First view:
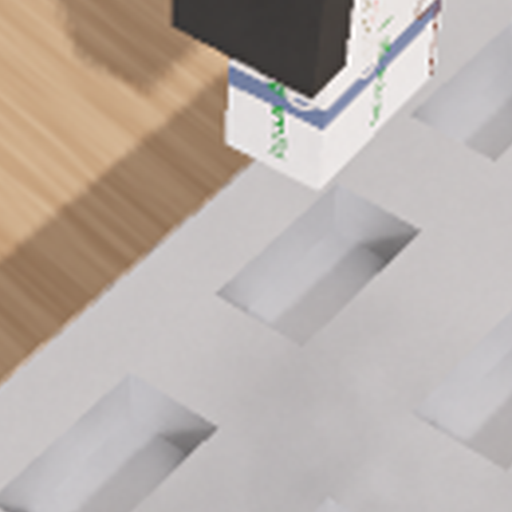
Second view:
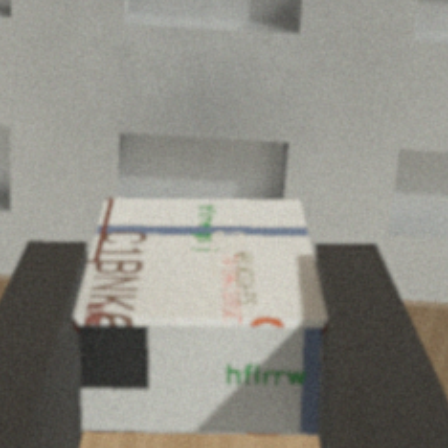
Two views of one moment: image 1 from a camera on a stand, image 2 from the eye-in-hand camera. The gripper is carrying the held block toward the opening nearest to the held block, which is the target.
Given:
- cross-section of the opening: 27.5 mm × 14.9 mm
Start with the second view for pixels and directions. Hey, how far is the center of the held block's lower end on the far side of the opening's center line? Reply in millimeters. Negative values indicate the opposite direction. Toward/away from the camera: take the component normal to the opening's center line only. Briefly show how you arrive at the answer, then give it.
The second view: leading end at (202, 244), opening at (201, 181)
The first view: leading end at (331, 111), opening at (319, 262)
Let g be the gap along the axis, d the offset away from the second view's camera, and s the offset to the right in the second view
s ≈ 0.2 mm
In the second view it looks 8.9 mm out along the axis: 0.32 g + 0.95 d = 8.9
In the first view it looks 19.3 mm out along the axis: 0.68 g + 0.38 d - 0.63 s = 19.3
Solving: g = 28.7 mm, d = -0.3 mm
Final answer: -0.3

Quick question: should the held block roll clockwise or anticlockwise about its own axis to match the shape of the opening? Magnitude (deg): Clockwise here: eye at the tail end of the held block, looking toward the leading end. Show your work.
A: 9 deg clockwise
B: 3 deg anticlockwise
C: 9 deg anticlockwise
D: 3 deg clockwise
Across its leading end, its midline runs from (111, 244) to (293, 245)
Matched to the opening, that would run from (111, 239) to (293, 250)
So it's rolled about 3° anticlockwise
Final answer: D
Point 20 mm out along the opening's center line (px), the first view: (327, 157)
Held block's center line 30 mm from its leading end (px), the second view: (200, 344)
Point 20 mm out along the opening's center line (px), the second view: (200, 224)
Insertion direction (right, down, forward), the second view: [0.04, -0.32, 0.95]
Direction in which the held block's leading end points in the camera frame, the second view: [0.05, -0.33, 0.94]
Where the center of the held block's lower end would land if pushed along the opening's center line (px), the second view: (202, 179)
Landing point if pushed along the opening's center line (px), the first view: (320, 263)
